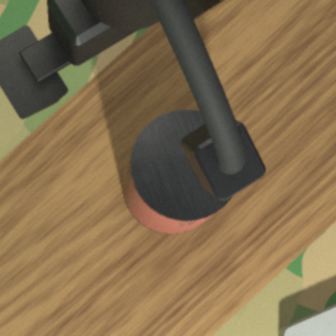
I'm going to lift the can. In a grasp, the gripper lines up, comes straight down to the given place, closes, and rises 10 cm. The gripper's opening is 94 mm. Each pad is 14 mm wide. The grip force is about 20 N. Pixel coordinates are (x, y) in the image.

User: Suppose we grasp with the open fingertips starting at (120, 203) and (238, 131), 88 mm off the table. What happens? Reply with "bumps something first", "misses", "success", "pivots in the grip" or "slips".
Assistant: success
